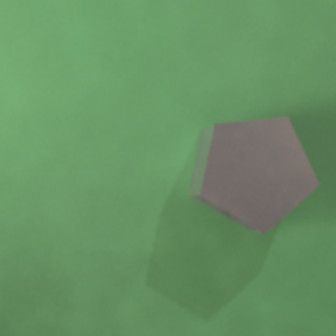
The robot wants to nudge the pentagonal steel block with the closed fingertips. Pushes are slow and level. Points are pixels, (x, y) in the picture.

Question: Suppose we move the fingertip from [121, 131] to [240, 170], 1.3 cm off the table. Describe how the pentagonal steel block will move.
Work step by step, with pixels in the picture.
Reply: In the picture, it goes mostly right.
The center of mass is at [248, 171].
The push's line passes through the center of mass.
Pushing right, through the center of mass, slides it with almost no turn.
Answer: It slides along with almost no turn.
